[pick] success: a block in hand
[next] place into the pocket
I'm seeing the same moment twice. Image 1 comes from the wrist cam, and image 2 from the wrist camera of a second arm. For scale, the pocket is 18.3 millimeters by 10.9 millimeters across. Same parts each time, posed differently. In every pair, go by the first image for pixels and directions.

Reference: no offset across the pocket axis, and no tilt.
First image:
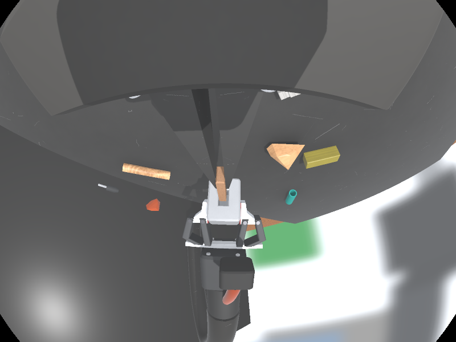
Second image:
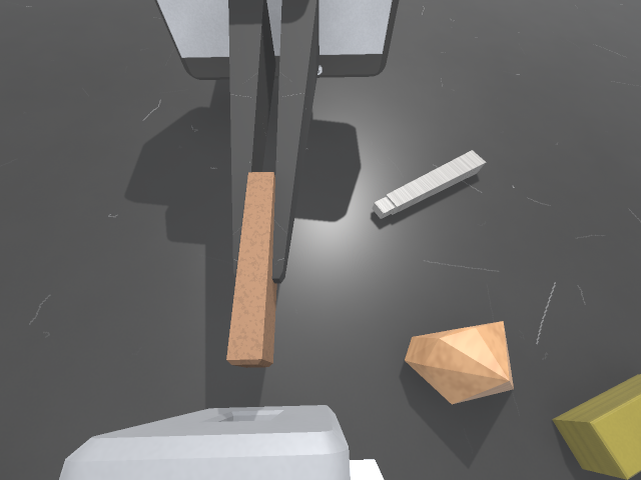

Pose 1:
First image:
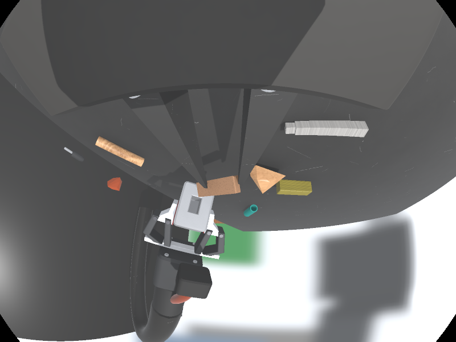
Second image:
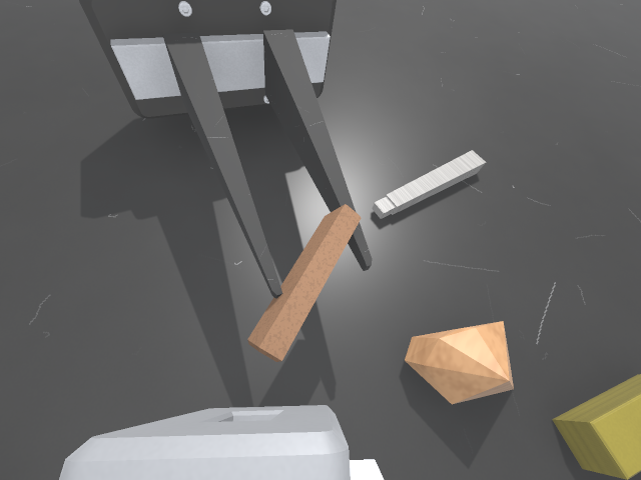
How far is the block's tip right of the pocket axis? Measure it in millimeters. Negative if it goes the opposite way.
1.9

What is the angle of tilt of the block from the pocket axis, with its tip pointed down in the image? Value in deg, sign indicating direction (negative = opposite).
-5.7

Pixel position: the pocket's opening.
[195, 204]

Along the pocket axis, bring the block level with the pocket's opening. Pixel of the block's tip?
[197, 192]

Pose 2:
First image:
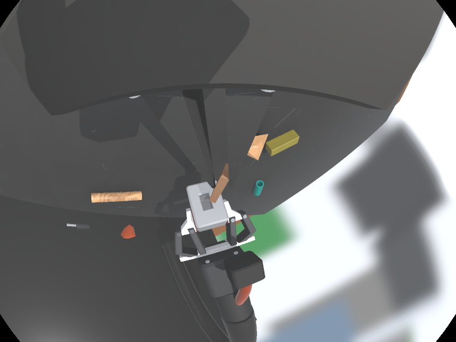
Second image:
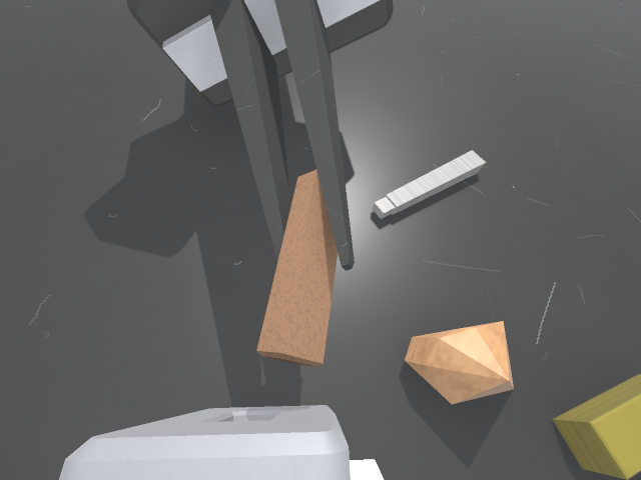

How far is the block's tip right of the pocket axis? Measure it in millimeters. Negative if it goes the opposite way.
8.1

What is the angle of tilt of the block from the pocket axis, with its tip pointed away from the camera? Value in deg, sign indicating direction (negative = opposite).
-4.1

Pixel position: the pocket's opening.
[206, 201]

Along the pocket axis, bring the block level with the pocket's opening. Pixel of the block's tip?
[213, 199]

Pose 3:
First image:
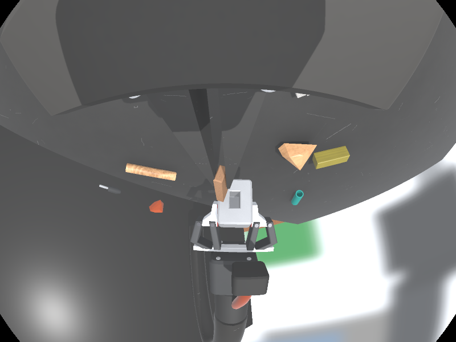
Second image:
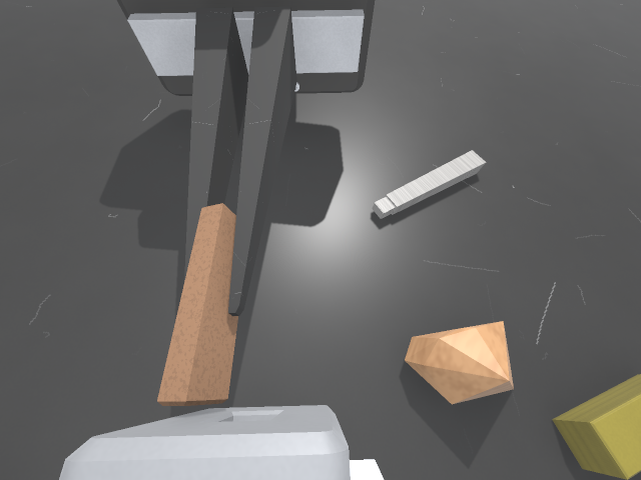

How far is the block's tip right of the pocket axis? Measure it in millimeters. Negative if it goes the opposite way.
-12.6

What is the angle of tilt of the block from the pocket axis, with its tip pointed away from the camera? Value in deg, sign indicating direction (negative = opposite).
-1.4

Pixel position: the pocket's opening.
[234, 199]

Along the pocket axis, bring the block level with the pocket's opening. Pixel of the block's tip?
[222, 195]

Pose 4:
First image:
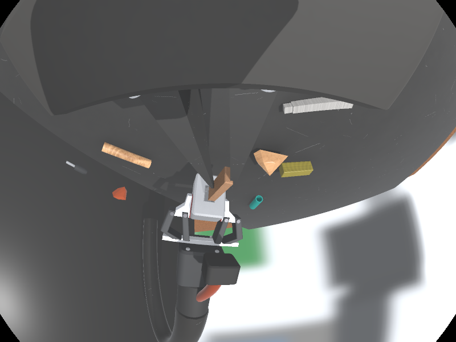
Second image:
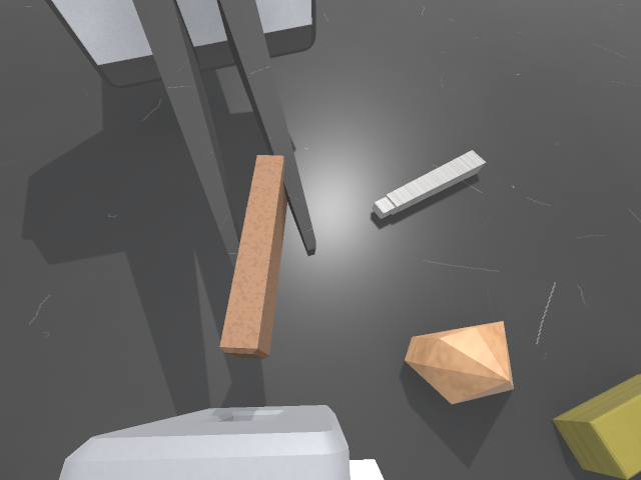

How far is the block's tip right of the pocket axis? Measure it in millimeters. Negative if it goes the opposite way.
-0.3

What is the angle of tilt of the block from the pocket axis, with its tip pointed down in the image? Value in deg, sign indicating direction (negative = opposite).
0.0

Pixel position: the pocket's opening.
[209, 193]

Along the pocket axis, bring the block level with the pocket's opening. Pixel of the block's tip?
[209, 197]
